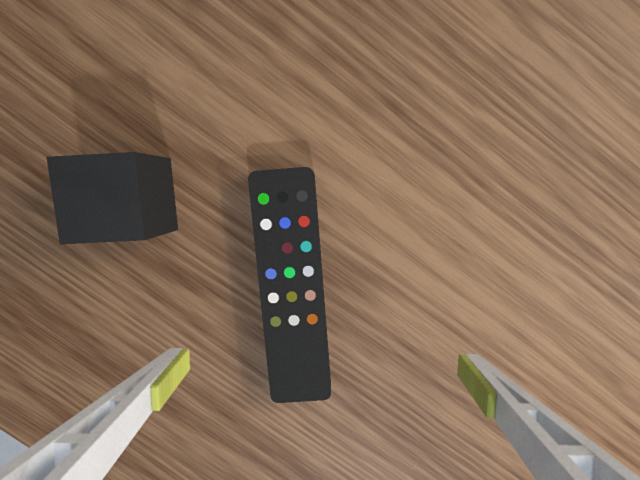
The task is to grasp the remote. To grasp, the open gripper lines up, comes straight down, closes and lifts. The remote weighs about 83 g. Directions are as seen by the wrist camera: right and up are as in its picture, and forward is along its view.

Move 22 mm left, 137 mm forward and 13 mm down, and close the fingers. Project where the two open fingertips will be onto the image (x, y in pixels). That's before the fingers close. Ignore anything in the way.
(226, 314) and (351, 316)

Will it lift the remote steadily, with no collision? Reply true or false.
true
